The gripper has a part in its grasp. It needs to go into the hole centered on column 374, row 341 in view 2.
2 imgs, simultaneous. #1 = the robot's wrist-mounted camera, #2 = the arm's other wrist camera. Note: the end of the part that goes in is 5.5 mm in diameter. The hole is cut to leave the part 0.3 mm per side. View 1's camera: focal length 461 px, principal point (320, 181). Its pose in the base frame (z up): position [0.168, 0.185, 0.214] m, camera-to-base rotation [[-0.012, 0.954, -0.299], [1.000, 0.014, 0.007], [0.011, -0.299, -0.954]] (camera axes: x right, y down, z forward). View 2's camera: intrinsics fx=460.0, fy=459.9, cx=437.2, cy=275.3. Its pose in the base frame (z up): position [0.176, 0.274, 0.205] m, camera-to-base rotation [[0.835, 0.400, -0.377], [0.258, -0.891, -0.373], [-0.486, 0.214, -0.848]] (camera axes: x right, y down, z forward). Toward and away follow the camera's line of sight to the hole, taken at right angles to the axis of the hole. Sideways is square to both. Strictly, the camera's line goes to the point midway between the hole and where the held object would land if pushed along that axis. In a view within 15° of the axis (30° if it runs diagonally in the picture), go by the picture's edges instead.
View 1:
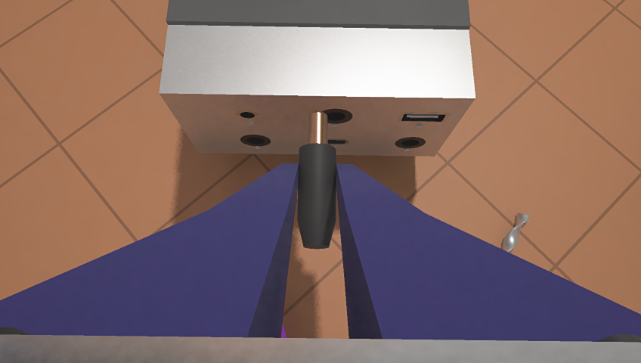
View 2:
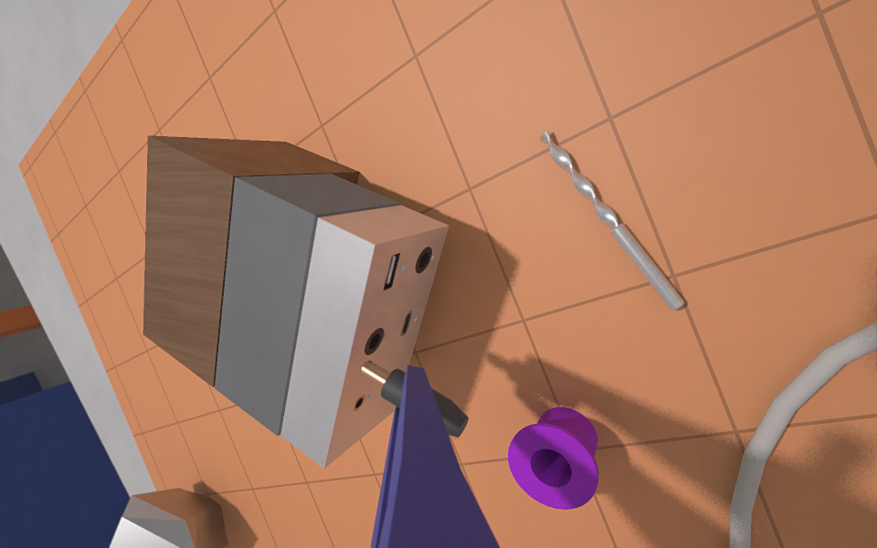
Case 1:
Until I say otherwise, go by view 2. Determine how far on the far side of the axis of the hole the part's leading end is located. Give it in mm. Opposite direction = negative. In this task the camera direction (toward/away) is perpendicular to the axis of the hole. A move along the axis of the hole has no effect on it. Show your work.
View 2: tip at (364, 366), hole at (374, 341)
View 1: tip at (318, 114), hole at (335, 116)
Let g be the gap along the axis, d the offset away from view 2's camera, and s the offset downward in view 2
s ≈ 8.8 mm
In view 2 it looks 1.4 mm out along the axis: 0.9 g + 0.43 d - 0.01 s = 1.4
In view 1 it looks -4.9 mm across the axis (right is positive): -0.64 d - 0.77 s = -4.9
Solving: g = 3.1 mm, d = -2.9 mm
Final answer: -2.9

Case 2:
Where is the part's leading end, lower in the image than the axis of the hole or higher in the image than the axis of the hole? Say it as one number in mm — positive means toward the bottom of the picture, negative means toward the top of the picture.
+8.8

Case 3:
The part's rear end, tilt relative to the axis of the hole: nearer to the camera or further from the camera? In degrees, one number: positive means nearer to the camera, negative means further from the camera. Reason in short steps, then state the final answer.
Tip at (364, 366)
30 mm back along its center line: (440, 413)
If it were straight, that would be at (440, 413)
The difference has a component of 0.0 px further from the camera
At about 0.81 px/mm, that's 0.0 / 0.81 = 0.0 mm
Its rear end leans asin(0.0 / 30) = 0° that way
Final answer: 0

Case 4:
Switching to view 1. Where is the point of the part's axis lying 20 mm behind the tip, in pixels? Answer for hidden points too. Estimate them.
(317, 181)

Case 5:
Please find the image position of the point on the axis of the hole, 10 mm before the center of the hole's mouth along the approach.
(335, 147)

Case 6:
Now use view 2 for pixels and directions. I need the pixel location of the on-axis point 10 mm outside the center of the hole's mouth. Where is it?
(397, 355)

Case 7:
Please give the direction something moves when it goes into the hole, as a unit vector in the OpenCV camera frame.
[-0.84, -0.40, 0.38]

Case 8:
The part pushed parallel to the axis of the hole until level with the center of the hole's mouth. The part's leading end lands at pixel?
(357, 362)

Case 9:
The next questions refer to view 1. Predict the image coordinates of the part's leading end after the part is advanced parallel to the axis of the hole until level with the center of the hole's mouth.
(318, 104)
